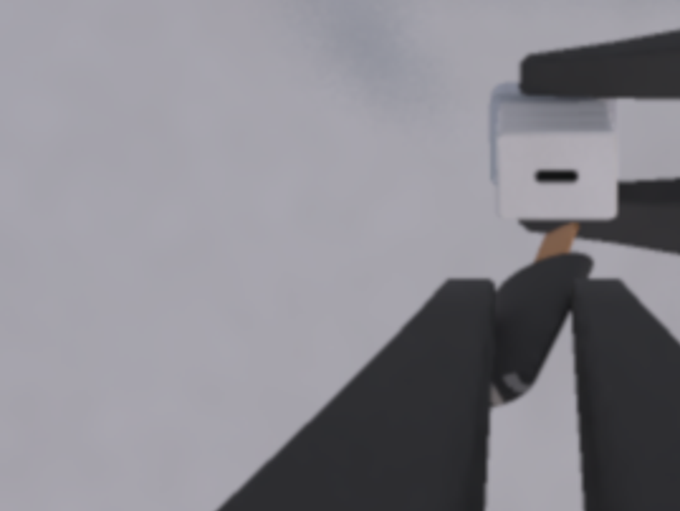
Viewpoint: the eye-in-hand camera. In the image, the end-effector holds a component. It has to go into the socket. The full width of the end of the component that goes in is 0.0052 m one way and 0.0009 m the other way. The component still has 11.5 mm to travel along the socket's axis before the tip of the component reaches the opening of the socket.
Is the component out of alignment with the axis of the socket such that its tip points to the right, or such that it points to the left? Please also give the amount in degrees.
9.0° right
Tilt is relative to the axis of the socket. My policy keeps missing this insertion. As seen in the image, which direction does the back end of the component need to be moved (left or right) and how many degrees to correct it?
Right, 9.0 degrees
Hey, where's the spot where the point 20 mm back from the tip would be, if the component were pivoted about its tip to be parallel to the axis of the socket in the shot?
(565, 295)
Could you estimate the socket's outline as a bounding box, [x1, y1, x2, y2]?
[535, 170, 577, 181]
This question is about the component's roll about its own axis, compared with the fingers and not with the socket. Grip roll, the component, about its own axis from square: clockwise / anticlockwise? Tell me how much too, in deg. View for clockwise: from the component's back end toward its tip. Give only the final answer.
28.6° anticlockwise
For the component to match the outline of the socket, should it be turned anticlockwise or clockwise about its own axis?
Clockwise
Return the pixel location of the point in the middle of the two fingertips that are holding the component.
(533, 298)
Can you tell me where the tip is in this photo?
(560, 231)
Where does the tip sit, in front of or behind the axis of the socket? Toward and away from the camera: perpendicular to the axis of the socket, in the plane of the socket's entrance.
Behind
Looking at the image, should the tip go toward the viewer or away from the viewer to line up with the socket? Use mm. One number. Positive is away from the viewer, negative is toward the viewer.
-3.8
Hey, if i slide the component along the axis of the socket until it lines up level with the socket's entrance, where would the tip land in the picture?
(558, 201)
